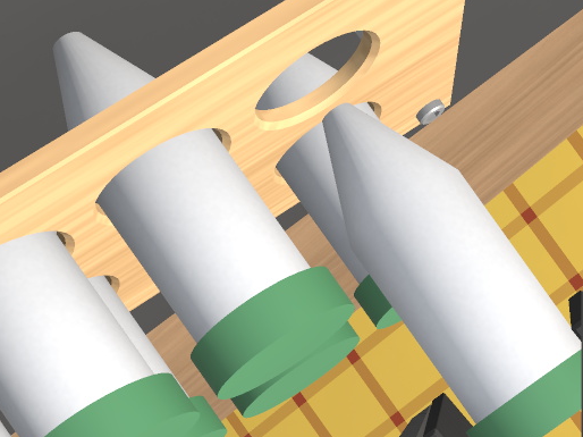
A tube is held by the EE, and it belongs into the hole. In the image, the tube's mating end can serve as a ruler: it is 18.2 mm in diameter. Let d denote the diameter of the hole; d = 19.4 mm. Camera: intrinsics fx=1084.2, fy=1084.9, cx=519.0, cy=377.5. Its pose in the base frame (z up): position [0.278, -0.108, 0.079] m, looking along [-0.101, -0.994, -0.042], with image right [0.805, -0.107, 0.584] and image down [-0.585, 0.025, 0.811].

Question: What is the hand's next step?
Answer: Move the tube 3 mm to the far side. Then slide it straight in.

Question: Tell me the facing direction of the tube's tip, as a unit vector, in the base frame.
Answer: [0.01, 0.02, -1.00]

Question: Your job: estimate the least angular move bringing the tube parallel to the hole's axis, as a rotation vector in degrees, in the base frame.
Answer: [-1, 0, 0]

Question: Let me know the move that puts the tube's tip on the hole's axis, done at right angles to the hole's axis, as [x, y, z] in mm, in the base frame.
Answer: [0.2, -2.6, 0.0]
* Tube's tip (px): [336, 113]
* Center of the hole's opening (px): [317, 82]
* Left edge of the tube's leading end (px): [322, 122]
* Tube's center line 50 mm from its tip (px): [548, 410]
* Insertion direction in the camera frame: [-0.58, -0.81, 0.04]
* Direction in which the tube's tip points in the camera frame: [-0.58, -0.81, 0.02]
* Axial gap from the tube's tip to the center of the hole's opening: 6 mm
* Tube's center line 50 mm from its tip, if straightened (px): [549, 410]
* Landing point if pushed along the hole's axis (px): [310, 78]
